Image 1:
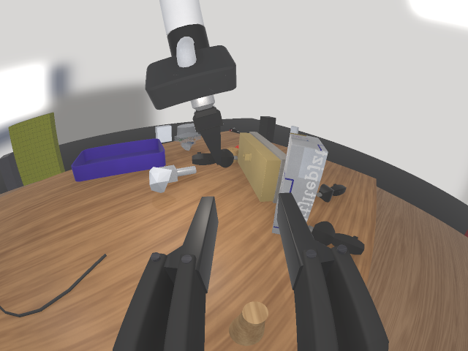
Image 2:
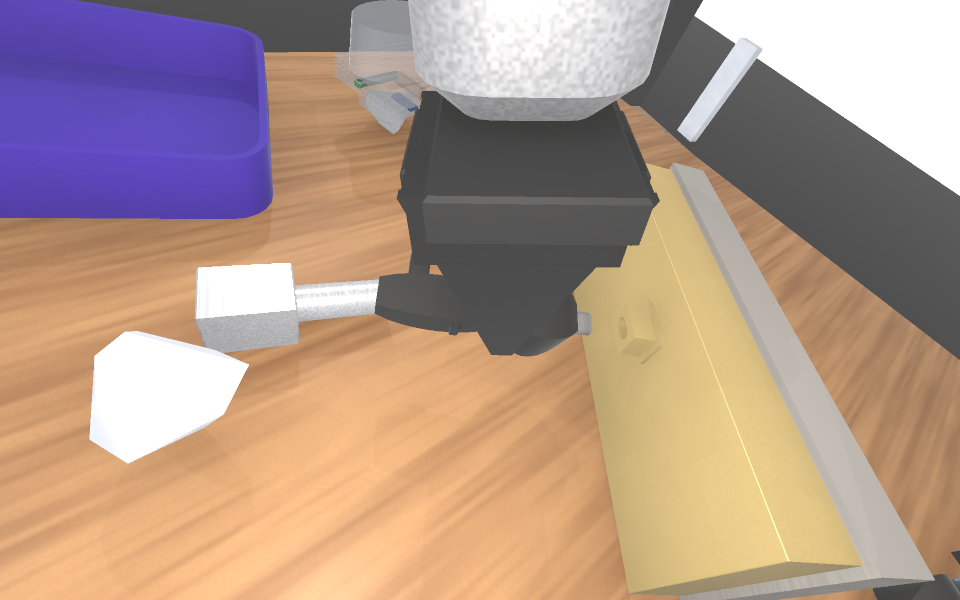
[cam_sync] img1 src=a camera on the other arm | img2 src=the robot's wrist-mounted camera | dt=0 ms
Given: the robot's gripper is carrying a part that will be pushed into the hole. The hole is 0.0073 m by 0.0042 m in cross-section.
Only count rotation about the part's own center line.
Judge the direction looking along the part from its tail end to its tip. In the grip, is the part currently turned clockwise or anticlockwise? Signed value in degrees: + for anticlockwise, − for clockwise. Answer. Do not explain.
-18
